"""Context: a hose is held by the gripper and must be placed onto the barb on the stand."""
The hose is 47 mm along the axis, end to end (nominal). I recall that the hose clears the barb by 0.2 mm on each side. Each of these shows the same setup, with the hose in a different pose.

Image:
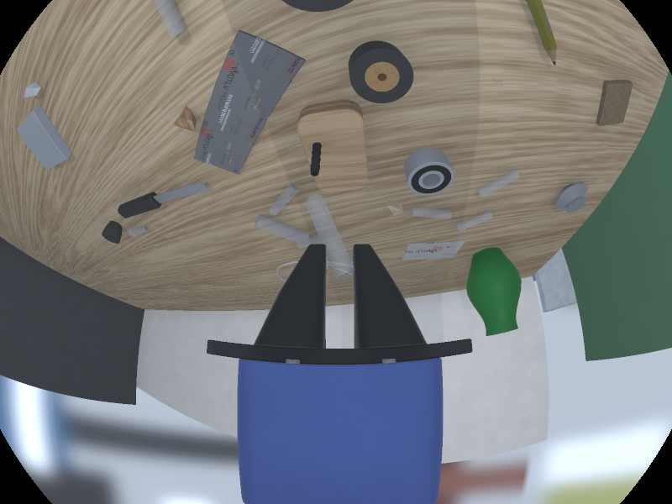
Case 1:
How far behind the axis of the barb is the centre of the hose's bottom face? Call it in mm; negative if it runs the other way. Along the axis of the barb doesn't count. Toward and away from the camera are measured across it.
-1

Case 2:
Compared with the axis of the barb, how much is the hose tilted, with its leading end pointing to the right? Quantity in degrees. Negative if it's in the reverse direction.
-21

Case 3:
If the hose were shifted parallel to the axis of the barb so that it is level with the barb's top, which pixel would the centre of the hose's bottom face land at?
(316, 171)

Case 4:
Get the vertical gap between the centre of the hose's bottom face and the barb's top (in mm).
22 mm

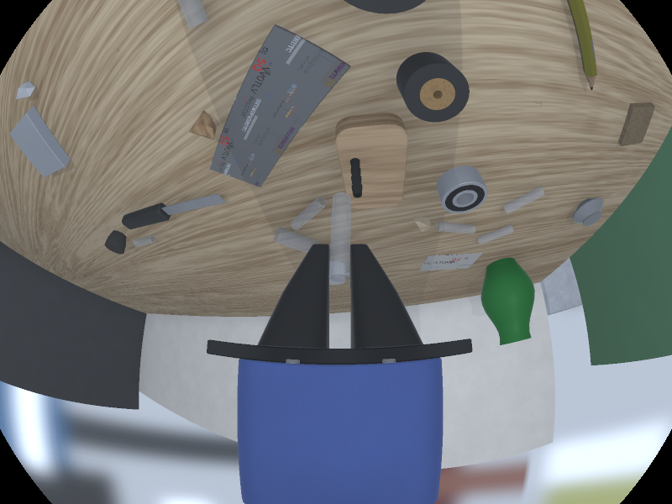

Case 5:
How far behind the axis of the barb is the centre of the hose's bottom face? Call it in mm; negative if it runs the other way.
0

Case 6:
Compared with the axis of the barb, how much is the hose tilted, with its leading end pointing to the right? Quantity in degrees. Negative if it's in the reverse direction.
2

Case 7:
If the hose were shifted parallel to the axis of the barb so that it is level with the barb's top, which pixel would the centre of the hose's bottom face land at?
(341, 196)

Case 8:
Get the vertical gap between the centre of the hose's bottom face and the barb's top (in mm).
1 mm

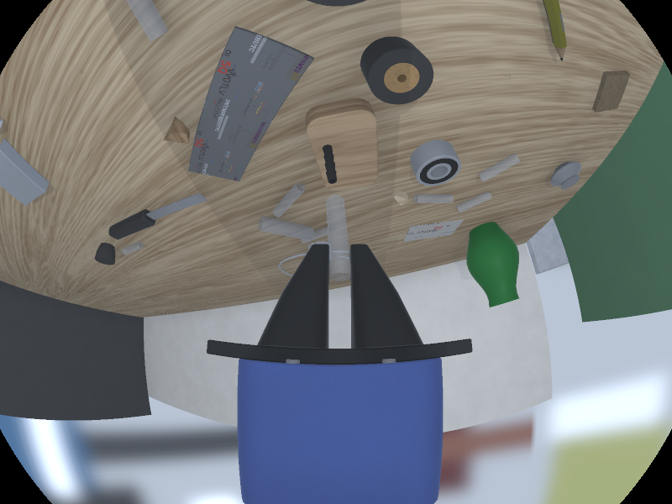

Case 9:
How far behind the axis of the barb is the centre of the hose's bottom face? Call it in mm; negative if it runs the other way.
2

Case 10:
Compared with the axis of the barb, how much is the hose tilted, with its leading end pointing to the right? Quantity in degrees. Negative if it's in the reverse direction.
3

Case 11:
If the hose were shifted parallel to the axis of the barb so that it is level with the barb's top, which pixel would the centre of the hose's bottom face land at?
(332, 183)

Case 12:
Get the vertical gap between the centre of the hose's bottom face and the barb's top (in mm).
12 mm

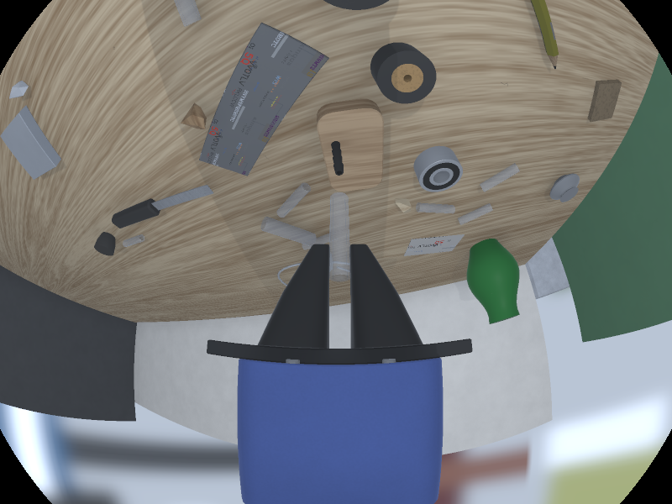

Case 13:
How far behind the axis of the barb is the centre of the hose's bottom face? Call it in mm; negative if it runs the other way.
0

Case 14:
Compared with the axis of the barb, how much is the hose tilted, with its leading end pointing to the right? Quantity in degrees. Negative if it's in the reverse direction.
5

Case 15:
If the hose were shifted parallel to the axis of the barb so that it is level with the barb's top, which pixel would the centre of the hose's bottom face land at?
(336, 173)

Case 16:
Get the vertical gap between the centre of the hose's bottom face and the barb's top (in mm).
19 mm

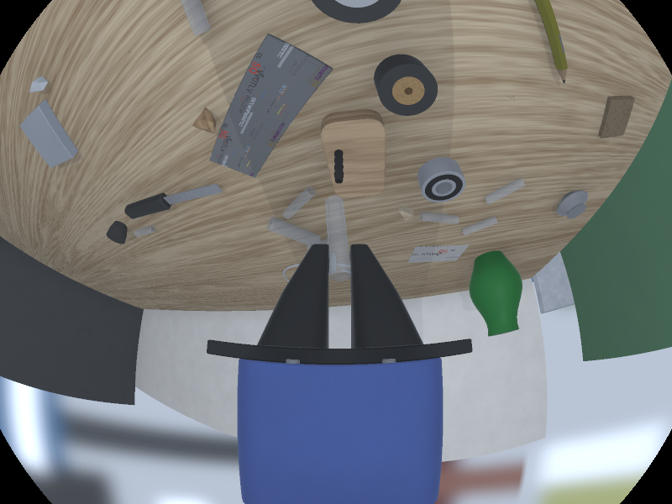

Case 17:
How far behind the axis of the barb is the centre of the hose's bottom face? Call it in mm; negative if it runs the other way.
-4

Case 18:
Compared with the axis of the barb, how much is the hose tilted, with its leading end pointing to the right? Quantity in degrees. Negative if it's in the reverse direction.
-4

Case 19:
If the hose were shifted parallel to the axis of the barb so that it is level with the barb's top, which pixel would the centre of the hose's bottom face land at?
(334, 176)

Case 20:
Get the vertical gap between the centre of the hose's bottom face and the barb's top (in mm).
20 mm
